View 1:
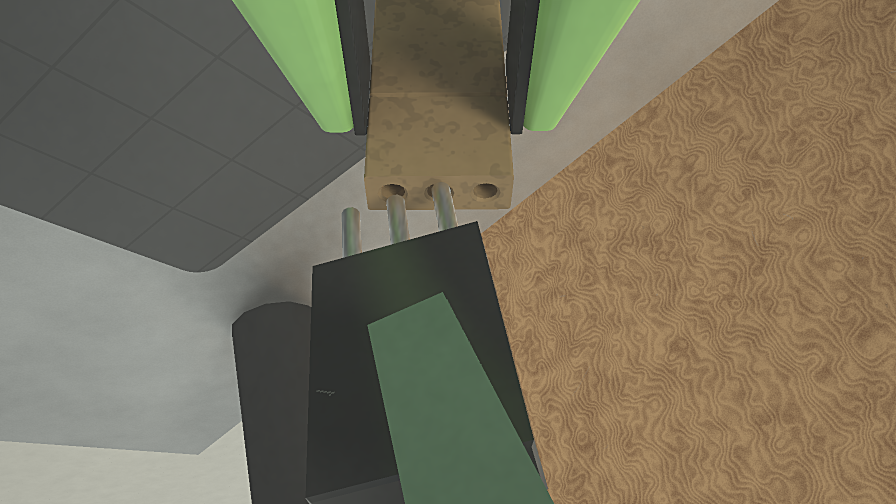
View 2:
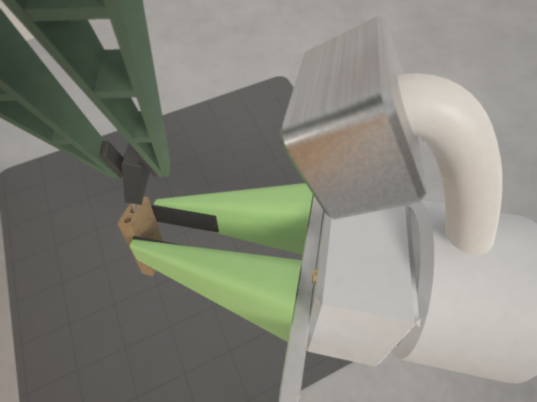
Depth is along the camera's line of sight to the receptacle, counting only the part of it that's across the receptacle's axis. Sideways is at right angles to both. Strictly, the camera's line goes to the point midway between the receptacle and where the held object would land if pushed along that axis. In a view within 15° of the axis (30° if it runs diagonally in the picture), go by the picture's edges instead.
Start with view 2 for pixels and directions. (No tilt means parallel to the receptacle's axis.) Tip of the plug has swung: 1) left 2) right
1
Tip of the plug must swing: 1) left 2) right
2
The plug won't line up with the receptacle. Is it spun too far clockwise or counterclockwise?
It's spun 13.0° too far counterclockwise.
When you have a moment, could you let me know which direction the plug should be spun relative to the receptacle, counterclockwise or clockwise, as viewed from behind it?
Clockwise
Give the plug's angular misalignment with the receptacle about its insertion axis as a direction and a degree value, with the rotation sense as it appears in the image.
anticlockwise 13.0 deg
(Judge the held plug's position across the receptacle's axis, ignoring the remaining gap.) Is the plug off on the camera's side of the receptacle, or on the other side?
the other side
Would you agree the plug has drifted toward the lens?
No
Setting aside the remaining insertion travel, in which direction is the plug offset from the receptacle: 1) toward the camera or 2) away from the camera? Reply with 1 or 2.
2
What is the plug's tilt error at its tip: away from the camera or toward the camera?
The tip is off by 16.4° away from the camera.
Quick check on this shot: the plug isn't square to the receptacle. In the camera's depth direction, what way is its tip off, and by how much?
Away from the camera, 16.4°
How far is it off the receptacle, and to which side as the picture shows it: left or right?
3.3 mm to the right
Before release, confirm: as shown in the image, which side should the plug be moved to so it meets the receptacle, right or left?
Left
